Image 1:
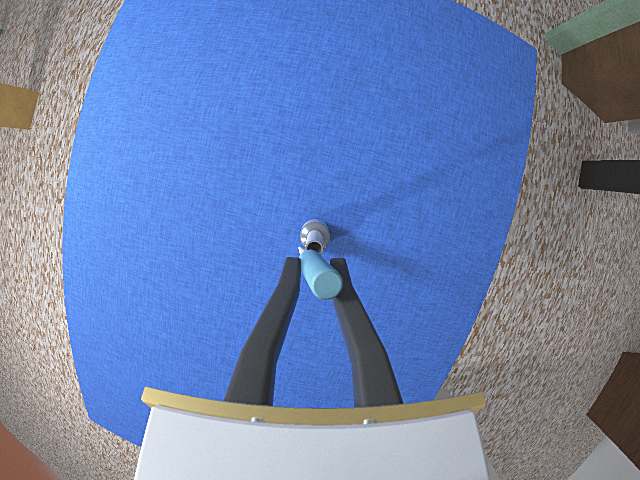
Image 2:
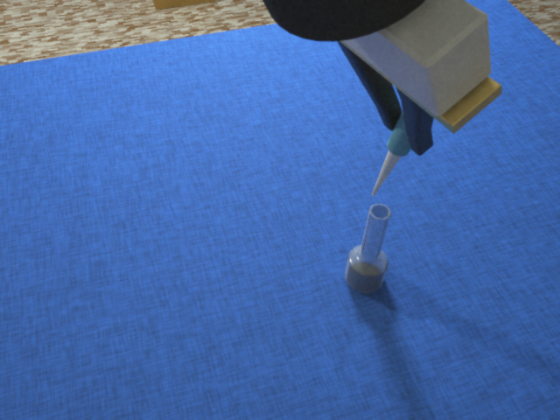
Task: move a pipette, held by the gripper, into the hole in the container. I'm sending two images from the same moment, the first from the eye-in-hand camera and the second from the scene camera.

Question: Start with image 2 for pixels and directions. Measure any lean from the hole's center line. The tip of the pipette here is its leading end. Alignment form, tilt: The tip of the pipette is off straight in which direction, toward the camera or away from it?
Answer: The tip is off straight by 5° away from the camera.

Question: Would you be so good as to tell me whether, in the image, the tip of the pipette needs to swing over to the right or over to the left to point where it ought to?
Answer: It needs to swing 10° over to the right.

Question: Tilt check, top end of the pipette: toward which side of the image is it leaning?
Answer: Right

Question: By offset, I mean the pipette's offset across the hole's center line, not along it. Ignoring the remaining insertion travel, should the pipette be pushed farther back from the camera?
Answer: No.

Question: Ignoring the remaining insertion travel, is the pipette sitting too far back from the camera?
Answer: Yes.

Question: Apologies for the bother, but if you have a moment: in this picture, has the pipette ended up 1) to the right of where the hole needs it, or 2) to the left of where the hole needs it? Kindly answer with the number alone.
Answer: 2

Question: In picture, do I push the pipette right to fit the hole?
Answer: Yes
